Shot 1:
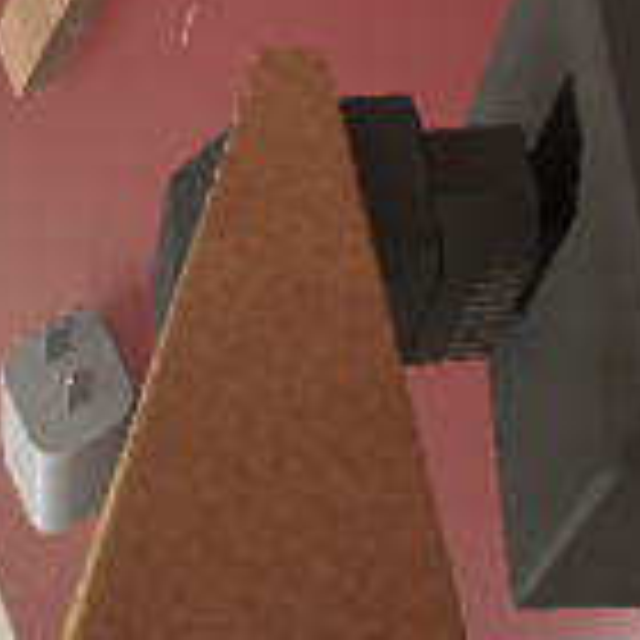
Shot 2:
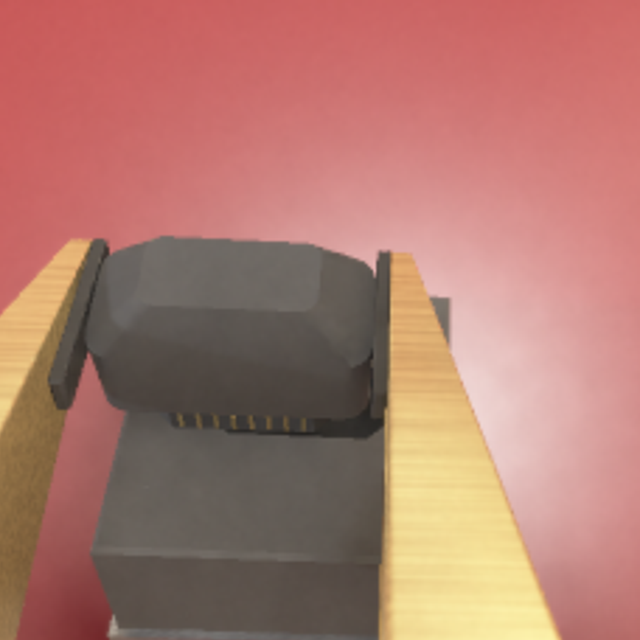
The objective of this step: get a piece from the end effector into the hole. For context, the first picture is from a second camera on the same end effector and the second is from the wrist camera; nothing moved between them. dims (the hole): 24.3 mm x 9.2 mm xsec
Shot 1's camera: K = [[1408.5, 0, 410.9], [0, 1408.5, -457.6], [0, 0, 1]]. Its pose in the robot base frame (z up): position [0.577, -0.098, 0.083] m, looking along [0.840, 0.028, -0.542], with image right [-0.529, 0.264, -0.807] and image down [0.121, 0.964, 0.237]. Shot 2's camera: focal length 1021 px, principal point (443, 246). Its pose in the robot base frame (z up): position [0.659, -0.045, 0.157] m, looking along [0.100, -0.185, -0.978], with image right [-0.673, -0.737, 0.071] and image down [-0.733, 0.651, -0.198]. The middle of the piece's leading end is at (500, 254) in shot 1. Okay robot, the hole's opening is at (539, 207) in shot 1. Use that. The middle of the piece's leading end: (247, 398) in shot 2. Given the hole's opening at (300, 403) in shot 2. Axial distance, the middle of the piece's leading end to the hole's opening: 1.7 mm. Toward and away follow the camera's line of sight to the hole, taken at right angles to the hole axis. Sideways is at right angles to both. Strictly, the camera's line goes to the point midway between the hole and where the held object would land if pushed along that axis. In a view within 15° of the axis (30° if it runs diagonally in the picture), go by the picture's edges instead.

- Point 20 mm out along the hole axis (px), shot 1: (281, 201)
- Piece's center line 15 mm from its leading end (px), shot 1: (314, 270)
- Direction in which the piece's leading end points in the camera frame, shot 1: [0.97, 0.04, 0.25]
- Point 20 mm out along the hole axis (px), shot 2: (297, 301)
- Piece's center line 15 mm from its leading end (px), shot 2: (239, 333)
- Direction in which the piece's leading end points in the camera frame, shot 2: [-0.09, 0.59, 0.80]
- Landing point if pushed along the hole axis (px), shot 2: (248, 406)
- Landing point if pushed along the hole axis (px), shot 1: (521, 254)
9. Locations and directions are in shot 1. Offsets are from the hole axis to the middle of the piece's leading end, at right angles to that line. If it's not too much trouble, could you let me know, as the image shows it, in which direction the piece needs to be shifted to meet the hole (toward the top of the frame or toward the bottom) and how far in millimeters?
Toward the top of the frame, 3 mm
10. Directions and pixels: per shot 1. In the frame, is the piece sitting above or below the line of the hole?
Below
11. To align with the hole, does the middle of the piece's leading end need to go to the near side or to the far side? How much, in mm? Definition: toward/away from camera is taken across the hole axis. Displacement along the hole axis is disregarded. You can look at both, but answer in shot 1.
Near side, 5 mm
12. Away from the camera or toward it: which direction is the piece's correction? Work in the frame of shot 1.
Toward the camera.
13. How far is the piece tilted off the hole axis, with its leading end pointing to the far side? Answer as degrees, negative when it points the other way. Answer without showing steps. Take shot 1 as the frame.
3
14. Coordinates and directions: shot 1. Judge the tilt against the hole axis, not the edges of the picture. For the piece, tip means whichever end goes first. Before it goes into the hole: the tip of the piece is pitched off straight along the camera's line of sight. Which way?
Away from the lens
